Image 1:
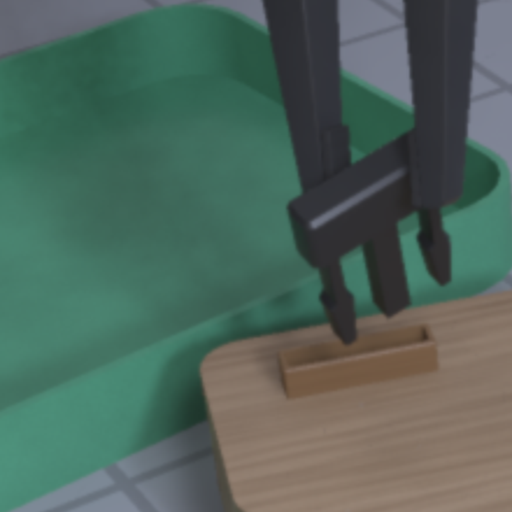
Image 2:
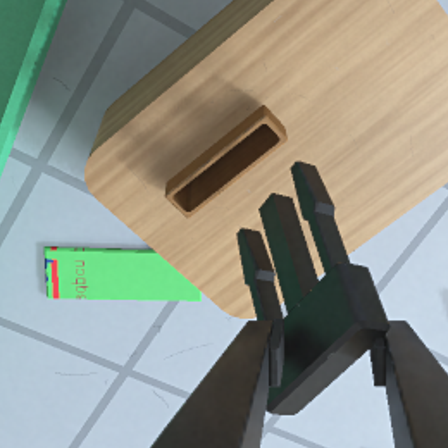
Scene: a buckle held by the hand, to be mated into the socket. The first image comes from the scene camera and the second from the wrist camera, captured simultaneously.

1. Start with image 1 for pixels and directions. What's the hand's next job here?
Swing the buckle's tail end 3° to the right and 22° further from the camera, pivoting on its leading end. Roll it 21° clockwise, as seen from its tail end. Shift the buckle 8.4 mm to the left and 7.5 mm further from the camera. Then slide it straight in.
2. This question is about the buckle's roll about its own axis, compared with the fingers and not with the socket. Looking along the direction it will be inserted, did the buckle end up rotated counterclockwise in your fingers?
No
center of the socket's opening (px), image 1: [356, 346]
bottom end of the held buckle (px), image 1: [392, 304]
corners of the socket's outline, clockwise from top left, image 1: [283, 352], [423, 325], [429, 340], [288, 367]
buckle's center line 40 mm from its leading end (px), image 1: [369, 186]
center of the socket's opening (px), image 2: [225, 169]
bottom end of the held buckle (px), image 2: [274, 201]
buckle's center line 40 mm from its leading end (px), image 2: [320, 354]
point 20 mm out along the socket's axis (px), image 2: [226, 209]
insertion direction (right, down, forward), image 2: [-0.11, -0.45, 0.89]
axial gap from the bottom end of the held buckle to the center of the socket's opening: 13.9 mm
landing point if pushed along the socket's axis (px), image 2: [270, 174]
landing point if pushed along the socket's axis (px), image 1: [398, 360]
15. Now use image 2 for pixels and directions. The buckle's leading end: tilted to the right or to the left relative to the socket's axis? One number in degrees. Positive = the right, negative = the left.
-8
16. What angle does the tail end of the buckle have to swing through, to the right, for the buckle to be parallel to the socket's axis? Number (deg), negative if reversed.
-8
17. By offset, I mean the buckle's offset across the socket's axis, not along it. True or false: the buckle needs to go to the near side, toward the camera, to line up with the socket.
True
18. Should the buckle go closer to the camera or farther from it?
Closer
